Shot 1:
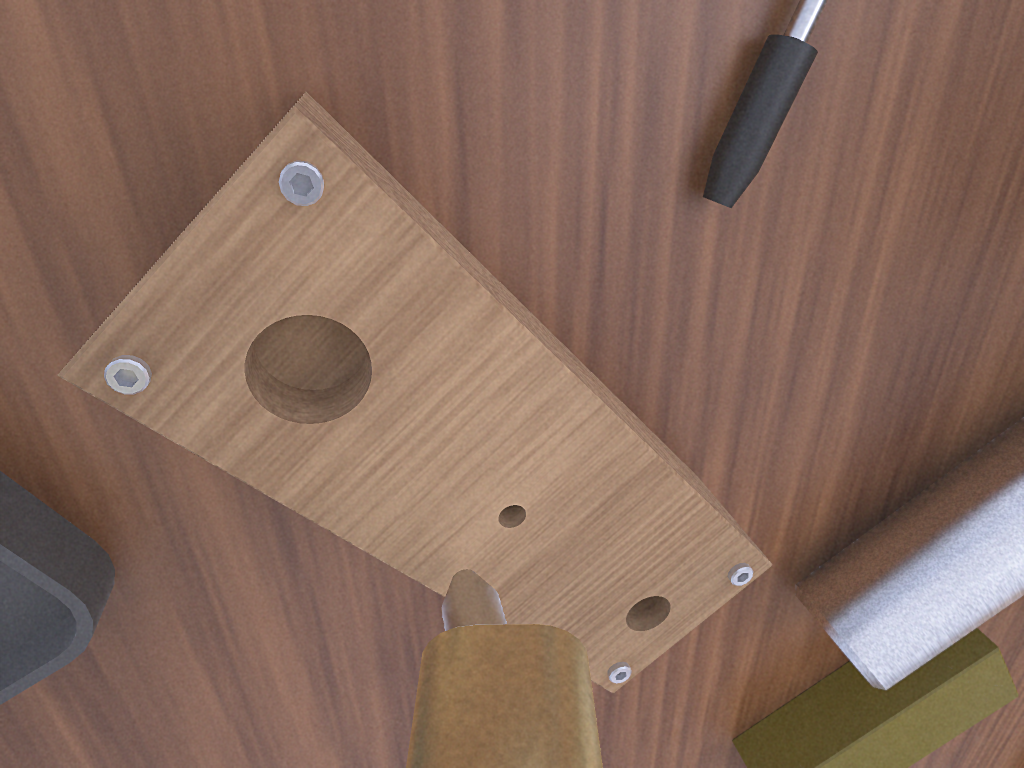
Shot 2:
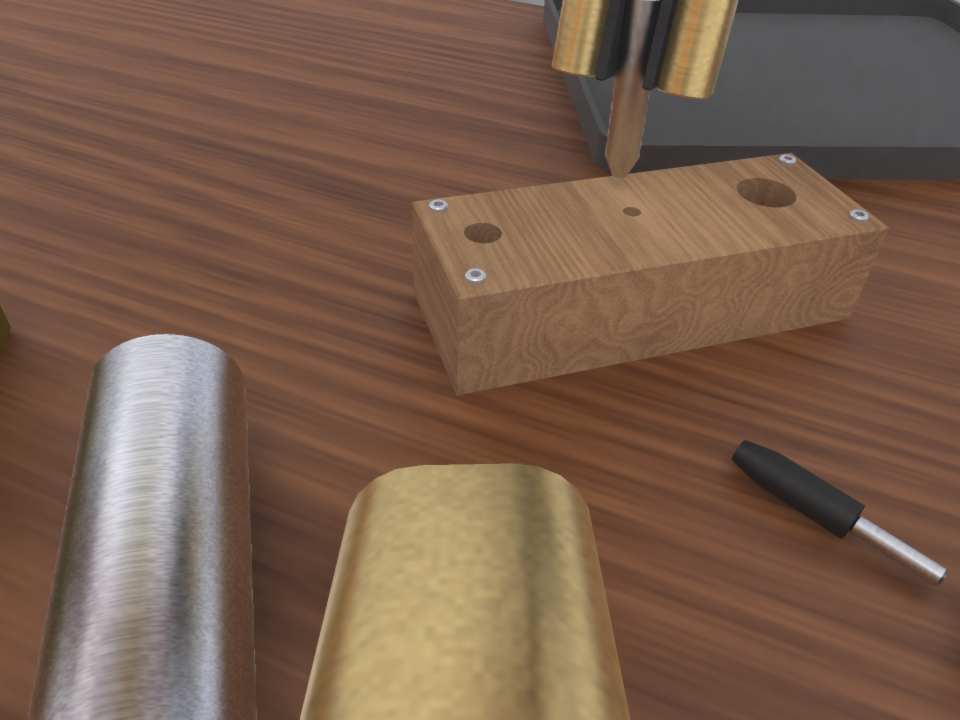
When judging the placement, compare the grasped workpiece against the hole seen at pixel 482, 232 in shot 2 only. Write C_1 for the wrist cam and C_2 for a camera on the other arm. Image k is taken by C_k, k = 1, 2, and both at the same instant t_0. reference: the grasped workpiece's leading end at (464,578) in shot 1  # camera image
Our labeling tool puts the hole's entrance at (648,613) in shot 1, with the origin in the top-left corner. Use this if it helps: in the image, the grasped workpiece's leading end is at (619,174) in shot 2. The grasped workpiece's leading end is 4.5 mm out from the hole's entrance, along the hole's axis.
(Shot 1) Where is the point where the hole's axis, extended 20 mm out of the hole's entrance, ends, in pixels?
(702,710)
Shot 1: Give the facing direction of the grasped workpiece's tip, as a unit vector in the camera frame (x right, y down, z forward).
[-0.24, -0.47, 0.85]
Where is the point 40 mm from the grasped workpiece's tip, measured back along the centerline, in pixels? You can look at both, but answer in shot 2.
(643,12)
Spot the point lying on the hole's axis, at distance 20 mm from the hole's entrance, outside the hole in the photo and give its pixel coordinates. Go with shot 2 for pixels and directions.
(486,155)
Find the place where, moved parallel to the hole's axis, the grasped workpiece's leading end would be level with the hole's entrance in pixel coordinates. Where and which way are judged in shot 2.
(616,189)
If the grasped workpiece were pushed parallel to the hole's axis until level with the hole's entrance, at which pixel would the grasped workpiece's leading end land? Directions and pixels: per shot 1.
(459,558)
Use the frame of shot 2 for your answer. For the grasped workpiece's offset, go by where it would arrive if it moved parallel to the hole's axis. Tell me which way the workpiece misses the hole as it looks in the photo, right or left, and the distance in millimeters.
Right, 32.1 millimeters
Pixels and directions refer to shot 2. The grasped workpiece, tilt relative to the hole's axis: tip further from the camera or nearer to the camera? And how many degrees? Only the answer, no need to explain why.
Nearer, 0.3°
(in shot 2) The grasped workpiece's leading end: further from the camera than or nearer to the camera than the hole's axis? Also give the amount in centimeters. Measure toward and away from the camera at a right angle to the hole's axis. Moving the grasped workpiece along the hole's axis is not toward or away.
Further, 2.71 cm
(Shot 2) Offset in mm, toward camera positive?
-27.1 mm
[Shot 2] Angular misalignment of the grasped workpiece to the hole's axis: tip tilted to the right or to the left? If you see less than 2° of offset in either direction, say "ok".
ok
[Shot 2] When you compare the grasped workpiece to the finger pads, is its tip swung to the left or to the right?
Right
